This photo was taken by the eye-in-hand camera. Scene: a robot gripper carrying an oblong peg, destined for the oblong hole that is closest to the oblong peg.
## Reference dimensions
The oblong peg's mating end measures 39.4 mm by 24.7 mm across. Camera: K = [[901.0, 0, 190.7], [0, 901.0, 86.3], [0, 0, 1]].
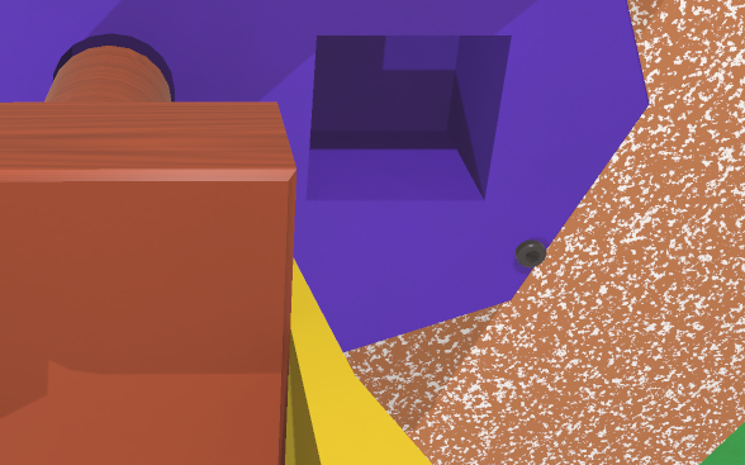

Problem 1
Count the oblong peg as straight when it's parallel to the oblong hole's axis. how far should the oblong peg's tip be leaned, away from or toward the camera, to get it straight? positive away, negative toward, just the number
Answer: -7°
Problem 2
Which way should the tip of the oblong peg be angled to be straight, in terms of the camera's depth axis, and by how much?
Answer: Toward the camera, 7°
